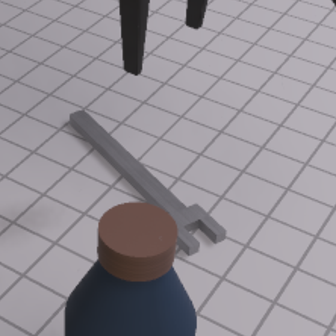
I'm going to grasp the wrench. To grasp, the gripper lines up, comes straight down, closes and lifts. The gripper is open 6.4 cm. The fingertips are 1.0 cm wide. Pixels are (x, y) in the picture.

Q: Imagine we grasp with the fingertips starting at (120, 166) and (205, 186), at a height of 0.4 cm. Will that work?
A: No.
